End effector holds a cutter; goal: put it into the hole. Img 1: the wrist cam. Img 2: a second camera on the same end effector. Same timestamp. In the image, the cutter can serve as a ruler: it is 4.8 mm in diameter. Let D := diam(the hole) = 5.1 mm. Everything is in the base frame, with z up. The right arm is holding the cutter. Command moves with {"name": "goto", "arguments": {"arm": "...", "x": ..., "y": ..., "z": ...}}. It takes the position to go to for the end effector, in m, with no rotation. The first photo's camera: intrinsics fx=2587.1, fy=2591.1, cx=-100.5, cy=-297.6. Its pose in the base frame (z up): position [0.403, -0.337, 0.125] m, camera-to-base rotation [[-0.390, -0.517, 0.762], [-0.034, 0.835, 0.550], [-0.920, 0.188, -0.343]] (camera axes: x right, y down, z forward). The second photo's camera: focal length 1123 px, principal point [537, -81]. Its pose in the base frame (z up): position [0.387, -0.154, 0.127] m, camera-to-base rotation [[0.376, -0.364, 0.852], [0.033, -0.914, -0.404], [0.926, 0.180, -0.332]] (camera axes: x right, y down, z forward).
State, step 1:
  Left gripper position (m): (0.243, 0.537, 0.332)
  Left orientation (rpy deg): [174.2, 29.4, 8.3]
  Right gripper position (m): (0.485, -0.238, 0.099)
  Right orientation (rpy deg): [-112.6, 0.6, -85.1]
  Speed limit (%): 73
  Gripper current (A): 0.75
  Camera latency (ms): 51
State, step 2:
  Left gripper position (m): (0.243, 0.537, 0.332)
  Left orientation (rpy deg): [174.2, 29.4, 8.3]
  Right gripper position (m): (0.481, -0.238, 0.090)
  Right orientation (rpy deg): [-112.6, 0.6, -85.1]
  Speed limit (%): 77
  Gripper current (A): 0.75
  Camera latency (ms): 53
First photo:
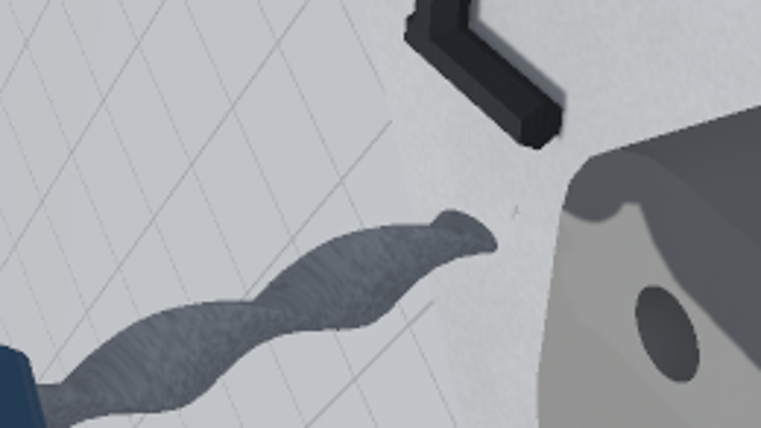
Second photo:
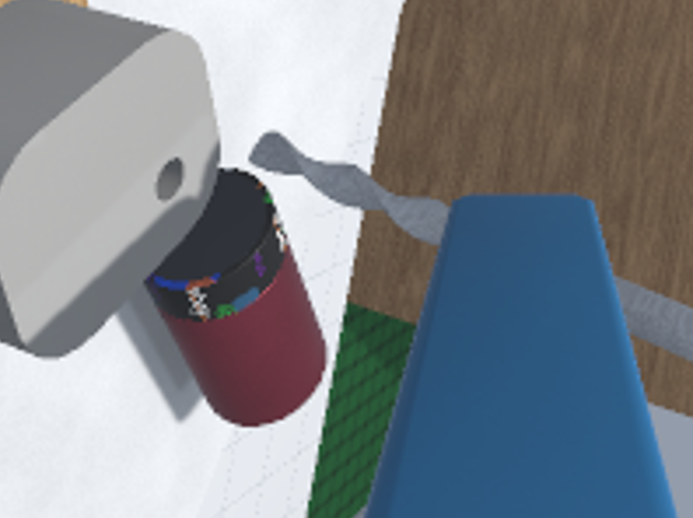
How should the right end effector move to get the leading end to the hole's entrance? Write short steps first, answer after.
Now at (0.481, -0.238, 0.090)
Move by (-0.010, 0.000, -0.006)
x: 0.481 - 0.010 = 0.471
y: -0.238 + 0.000 = -0.238
z: 0.090 - 0.006 = 0.084
So: {"name": "goto", "arguments": {"arm": "right", "x": 0.471, "y": -0.238, "z": 0.084}}
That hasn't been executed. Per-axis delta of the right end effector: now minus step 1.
(-0.004, 0.000, -0.009)
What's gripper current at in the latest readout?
0.75 A
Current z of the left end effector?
0.332 m
